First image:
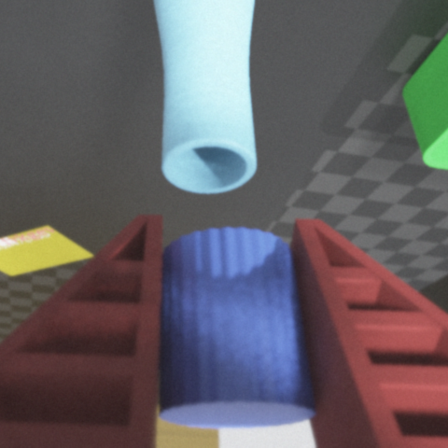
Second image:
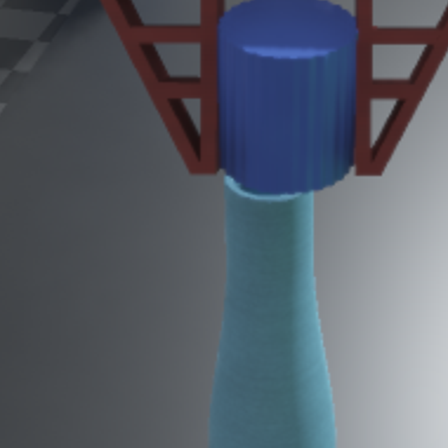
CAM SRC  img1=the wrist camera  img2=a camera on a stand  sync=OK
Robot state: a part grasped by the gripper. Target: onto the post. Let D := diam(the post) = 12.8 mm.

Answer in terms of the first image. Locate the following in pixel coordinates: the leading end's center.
(225, 258)

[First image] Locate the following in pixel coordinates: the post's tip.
(208, 169)

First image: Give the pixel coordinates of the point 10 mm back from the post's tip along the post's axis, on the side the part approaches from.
(210, 234)

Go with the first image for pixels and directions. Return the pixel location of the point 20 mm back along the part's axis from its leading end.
(235, 413)

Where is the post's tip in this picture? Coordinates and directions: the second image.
(268, 176)

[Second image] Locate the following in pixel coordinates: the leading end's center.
(286, 158)

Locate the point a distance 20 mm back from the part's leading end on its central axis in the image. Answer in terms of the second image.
(288, 28)

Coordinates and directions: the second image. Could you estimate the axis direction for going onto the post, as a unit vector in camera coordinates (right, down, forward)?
[-0.01, 0.88, 0.48]

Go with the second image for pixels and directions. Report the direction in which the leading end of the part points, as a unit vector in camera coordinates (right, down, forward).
[-0.03, 0.88, 0.47]

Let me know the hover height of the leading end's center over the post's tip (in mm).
8.8 mm

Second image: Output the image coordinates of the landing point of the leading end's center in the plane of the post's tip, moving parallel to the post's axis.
(286, 212)

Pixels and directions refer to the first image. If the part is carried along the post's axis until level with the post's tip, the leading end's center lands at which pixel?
(222, 204)

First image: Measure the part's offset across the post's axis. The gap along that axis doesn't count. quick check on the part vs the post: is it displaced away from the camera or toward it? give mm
away from the camera, 9.6 mm

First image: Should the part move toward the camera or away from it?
toward

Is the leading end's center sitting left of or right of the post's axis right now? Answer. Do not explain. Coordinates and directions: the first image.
right

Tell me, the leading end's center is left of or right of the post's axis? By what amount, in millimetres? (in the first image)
right, 1.8 mm

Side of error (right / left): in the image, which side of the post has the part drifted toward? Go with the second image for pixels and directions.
Right
